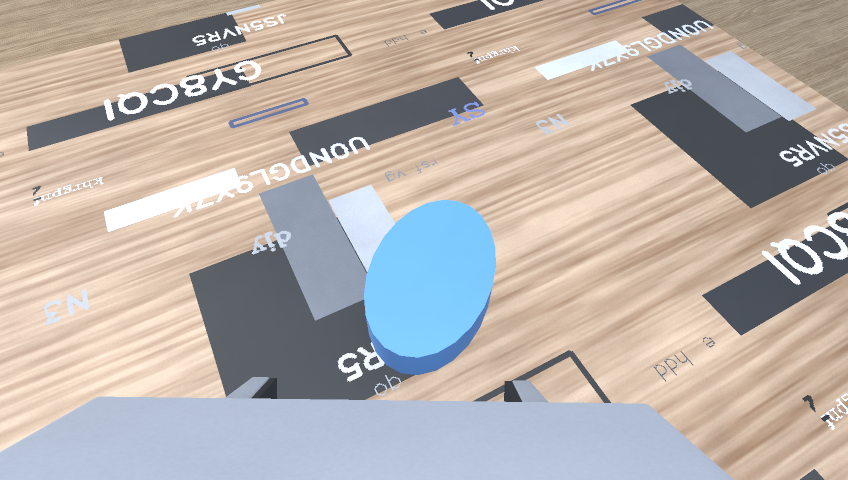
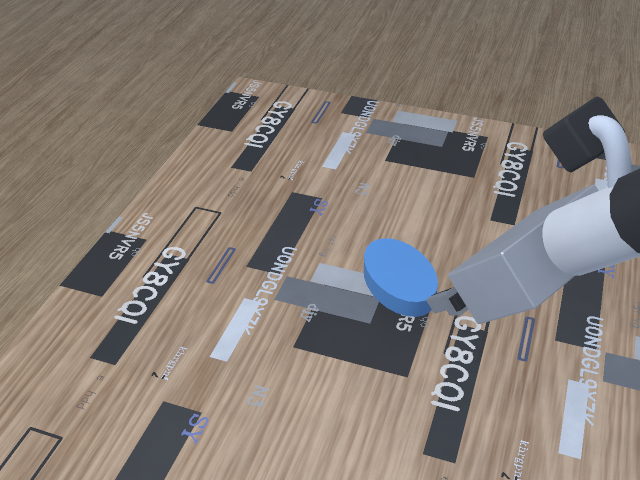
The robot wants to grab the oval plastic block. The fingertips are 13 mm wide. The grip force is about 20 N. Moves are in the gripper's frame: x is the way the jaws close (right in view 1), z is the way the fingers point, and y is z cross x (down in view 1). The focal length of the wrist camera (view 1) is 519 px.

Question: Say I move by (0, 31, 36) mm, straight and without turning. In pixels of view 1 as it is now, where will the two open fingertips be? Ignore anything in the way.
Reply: (305, 443) and (487, 445)

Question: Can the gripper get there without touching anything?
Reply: Yes.

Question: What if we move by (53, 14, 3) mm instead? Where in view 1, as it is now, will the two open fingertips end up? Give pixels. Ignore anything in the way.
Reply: (452, 441) and (673, 444)
